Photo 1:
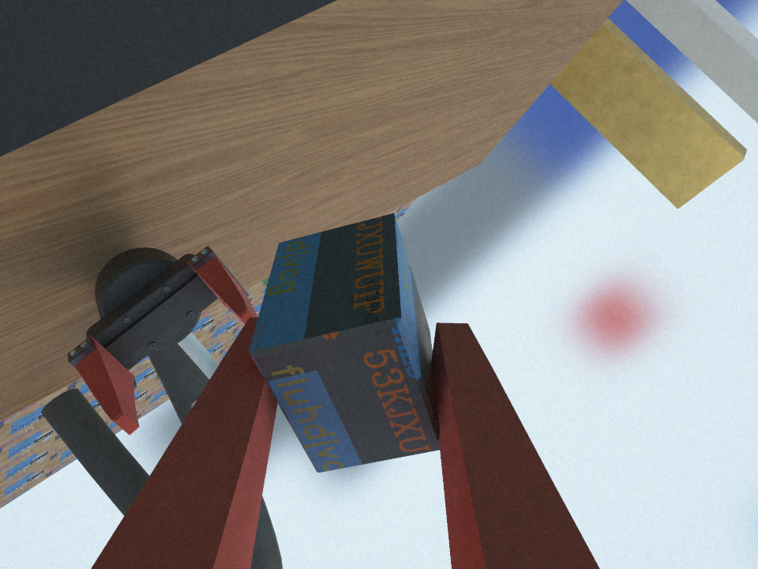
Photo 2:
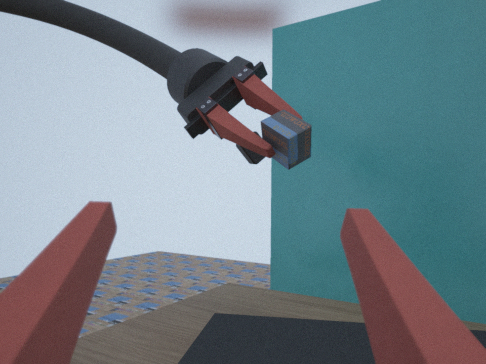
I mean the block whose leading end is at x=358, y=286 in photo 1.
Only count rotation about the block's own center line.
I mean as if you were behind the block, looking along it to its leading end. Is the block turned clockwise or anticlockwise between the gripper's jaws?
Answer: Anticlockwise
